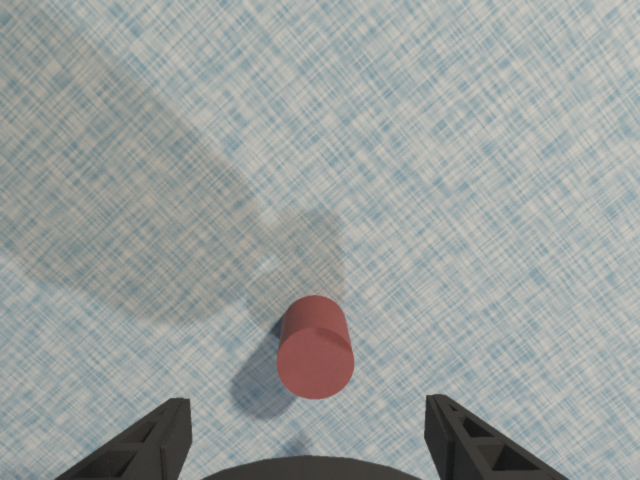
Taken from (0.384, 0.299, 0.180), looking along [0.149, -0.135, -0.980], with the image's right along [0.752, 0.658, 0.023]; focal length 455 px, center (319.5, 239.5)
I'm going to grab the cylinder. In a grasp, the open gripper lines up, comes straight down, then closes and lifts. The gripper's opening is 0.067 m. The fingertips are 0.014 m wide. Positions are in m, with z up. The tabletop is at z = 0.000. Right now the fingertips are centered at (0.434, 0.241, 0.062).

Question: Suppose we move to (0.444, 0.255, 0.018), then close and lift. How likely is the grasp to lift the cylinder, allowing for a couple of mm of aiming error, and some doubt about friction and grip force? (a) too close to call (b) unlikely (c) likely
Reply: c

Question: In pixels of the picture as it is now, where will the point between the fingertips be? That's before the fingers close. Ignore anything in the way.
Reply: (353, 340)

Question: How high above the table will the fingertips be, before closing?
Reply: 0.018 m
